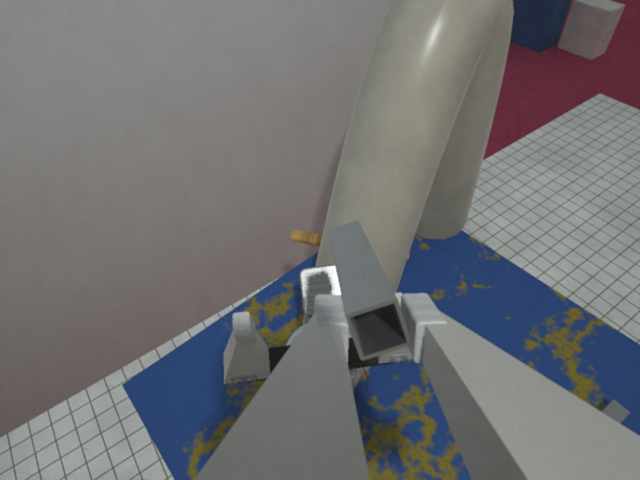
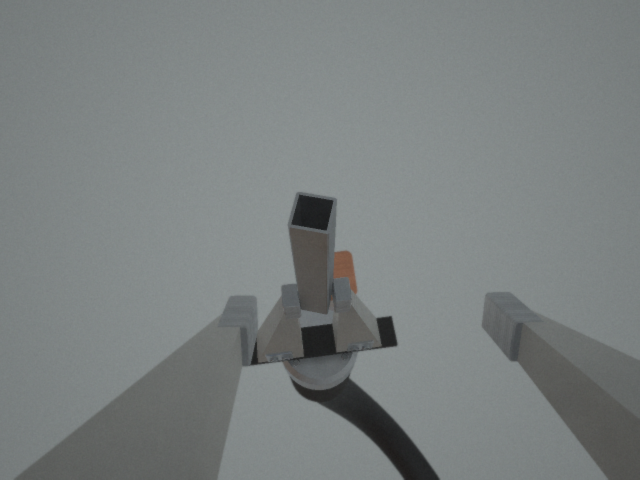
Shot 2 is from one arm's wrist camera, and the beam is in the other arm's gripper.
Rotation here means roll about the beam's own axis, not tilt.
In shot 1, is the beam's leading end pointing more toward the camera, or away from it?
away
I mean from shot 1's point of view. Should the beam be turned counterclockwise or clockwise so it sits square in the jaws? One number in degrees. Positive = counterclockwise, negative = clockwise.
-19
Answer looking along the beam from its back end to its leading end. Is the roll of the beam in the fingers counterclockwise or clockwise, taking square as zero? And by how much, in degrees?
counterclockwise, 19 degrees
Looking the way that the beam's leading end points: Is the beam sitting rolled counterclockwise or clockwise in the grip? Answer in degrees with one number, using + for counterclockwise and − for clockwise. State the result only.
19
